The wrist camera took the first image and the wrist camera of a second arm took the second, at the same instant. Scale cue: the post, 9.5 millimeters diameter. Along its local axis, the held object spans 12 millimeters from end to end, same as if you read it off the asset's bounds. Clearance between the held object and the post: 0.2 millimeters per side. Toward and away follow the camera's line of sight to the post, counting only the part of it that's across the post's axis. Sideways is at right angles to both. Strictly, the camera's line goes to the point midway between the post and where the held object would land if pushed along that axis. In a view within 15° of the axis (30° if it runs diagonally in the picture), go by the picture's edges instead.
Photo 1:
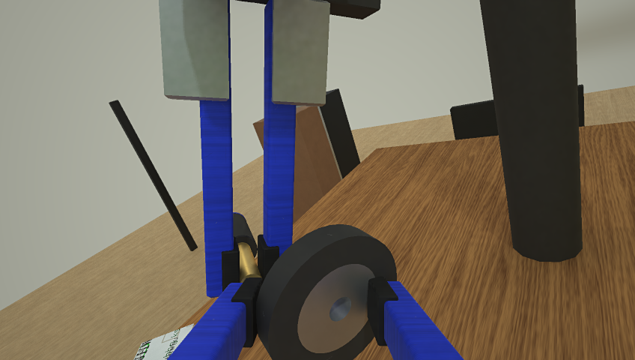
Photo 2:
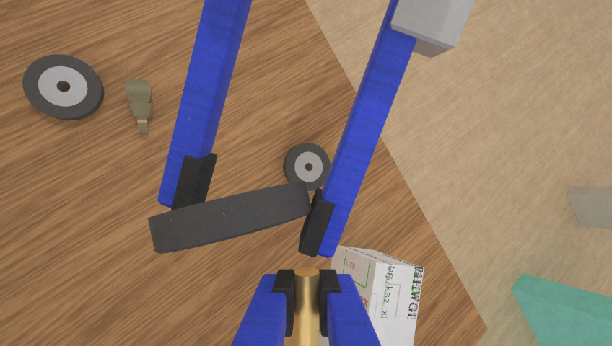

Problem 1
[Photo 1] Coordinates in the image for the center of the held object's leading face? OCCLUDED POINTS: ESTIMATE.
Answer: [322, 291]

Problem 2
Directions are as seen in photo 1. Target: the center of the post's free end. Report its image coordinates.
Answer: [251, 284]

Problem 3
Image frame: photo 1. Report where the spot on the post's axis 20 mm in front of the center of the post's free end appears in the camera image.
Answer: [259, 309]

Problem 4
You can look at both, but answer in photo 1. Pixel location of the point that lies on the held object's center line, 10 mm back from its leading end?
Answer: [337, 305]

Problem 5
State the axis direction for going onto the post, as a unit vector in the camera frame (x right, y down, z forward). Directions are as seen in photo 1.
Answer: [-0.33, -0.13, 0.93]

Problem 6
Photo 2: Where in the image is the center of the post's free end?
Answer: [306, 271]

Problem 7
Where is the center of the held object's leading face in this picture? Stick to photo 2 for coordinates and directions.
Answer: [238, 230]

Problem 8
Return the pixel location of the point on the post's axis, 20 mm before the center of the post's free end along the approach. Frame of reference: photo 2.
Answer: [306, 220]

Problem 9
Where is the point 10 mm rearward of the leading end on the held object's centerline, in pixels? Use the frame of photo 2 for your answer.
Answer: [232, 204]

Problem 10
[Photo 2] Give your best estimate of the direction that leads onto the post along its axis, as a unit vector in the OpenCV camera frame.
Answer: [0.00, 1.00, 0.08]

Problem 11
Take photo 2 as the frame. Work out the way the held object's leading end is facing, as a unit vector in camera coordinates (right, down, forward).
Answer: [0.24, 0.97, -0.06]

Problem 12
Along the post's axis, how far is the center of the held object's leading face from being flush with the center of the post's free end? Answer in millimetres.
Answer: 16 mm

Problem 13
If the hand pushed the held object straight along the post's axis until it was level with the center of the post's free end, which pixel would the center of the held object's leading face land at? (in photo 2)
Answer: [239, 272]

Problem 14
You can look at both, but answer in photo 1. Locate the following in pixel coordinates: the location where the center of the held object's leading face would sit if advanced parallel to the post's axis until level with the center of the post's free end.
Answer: [310, 274]

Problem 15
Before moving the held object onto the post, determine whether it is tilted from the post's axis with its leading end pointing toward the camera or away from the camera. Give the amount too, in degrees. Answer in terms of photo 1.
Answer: toward, 13.3°

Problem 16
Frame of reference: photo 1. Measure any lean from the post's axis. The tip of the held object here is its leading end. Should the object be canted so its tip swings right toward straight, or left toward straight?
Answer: Right
